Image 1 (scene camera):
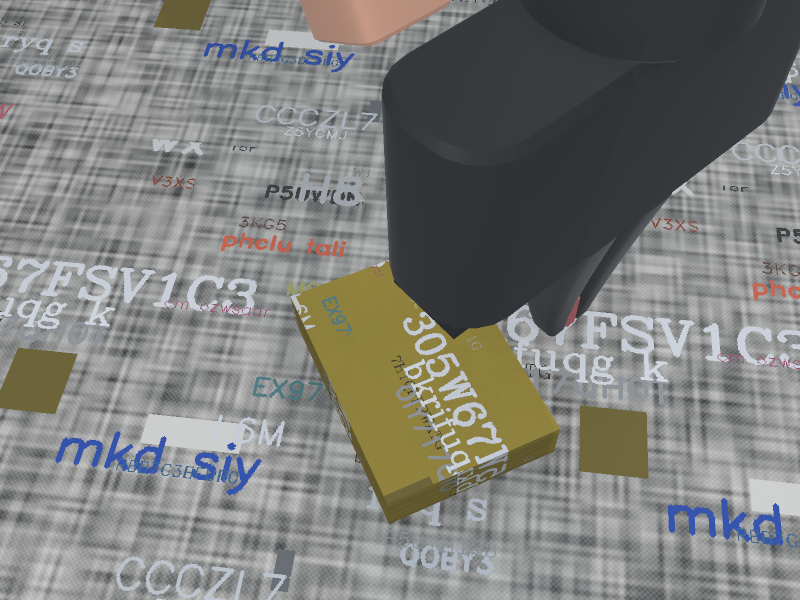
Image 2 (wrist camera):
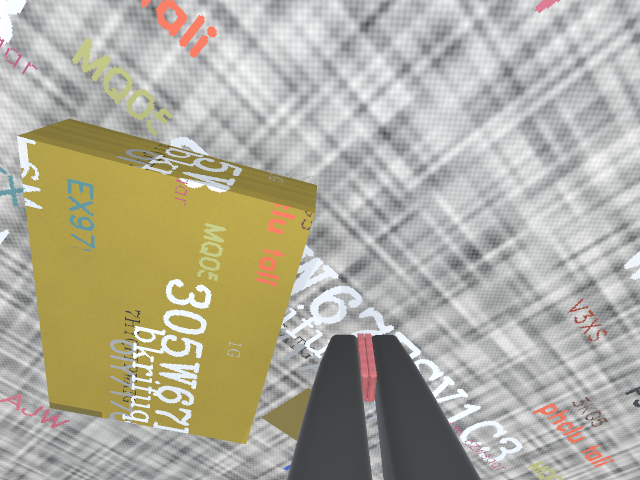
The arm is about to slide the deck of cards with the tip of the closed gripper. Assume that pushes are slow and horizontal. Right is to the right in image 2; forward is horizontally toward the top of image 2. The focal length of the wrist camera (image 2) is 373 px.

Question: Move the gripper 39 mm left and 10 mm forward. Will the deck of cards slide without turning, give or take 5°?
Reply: Yes
